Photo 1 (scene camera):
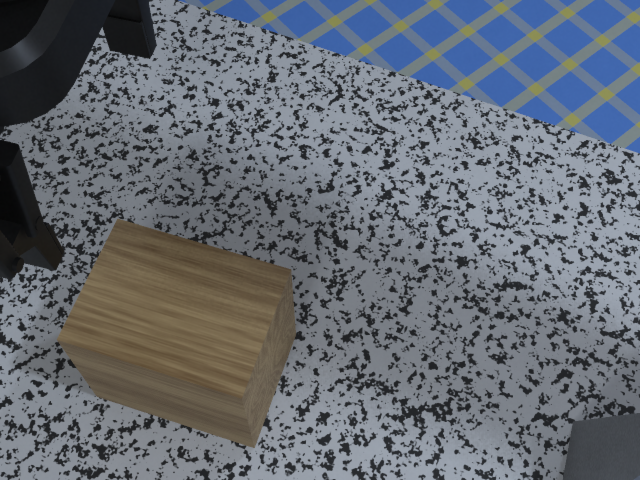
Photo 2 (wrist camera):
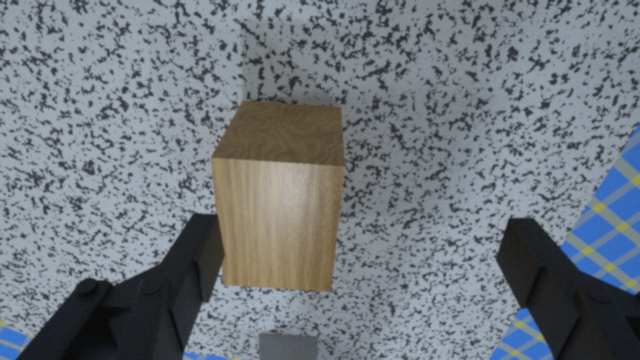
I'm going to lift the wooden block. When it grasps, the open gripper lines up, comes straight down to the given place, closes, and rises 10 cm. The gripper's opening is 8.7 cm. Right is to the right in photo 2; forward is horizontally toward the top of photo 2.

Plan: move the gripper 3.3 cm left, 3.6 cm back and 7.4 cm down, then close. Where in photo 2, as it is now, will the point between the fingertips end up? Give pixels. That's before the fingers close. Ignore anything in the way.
(284, 197)

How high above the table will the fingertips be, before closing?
4.2 cm

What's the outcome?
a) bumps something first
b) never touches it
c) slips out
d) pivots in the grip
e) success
e
